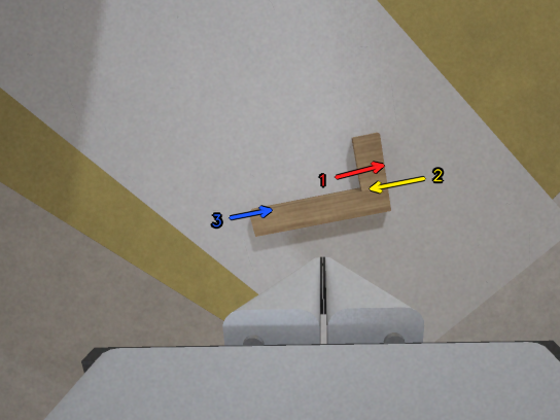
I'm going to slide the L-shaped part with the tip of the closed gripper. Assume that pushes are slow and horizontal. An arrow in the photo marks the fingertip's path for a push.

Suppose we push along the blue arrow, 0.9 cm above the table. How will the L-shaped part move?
It slides along with almost no turn.
